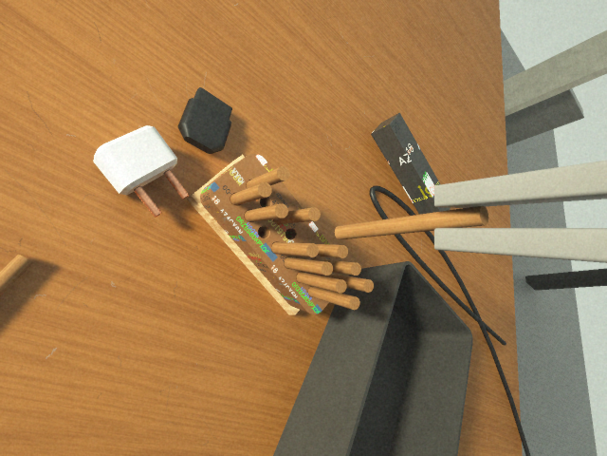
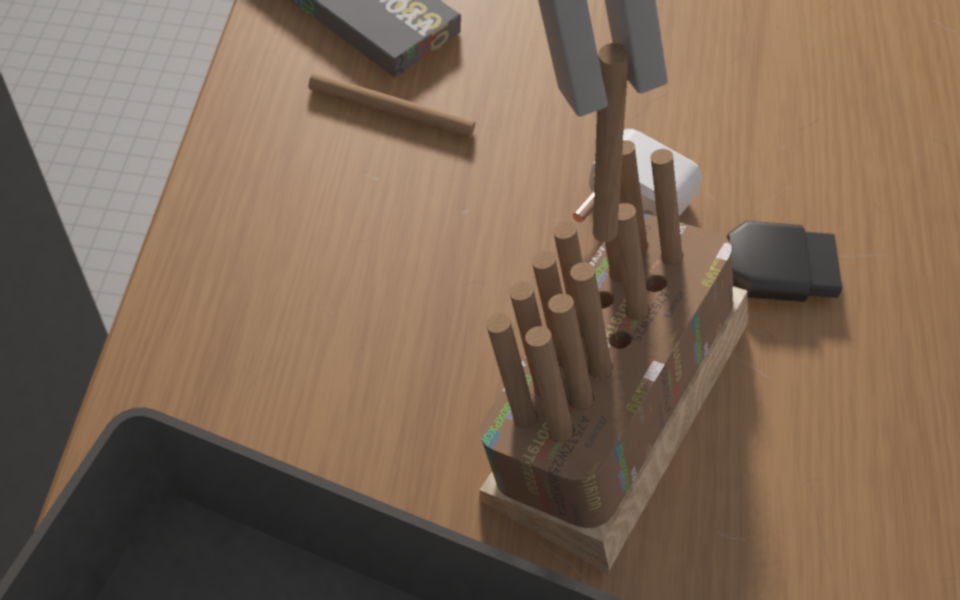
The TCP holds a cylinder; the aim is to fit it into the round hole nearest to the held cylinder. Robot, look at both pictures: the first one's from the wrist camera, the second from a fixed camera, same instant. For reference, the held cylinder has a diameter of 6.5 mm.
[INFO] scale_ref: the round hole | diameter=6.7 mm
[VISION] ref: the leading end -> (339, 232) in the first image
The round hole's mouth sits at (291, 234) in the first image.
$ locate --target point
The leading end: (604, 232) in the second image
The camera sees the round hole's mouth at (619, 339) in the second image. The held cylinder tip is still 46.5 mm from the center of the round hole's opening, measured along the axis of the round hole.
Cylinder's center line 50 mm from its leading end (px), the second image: (611, 100)

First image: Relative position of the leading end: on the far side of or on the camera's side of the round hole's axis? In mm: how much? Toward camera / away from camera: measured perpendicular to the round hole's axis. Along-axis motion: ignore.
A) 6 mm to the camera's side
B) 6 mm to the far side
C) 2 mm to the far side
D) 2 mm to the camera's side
C

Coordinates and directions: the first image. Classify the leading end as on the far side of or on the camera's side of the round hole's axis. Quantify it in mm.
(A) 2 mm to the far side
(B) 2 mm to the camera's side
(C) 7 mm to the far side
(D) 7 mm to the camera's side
A
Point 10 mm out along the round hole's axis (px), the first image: (298, 233)

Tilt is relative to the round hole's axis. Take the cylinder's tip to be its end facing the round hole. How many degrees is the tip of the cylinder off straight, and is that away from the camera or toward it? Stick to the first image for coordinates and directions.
11°, toward the camera

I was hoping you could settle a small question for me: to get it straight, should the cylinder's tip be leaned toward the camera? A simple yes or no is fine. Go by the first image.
No

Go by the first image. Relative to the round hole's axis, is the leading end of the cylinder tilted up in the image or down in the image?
Down

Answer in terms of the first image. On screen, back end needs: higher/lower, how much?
Lower, 4°
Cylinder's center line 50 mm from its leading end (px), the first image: (440, 220)

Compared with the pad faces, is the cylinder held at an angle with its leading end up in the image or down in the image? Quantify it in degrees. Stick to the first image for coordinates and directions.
Down, 6 degrees
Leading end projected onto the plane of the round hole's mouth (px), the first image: (294, 233)

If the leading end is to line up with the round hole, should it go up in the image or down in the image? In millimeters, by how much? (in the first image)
0 mm
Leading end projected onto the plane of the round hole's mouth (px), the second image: (623, 345)
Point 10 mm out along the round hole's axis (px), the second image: (616, 317)
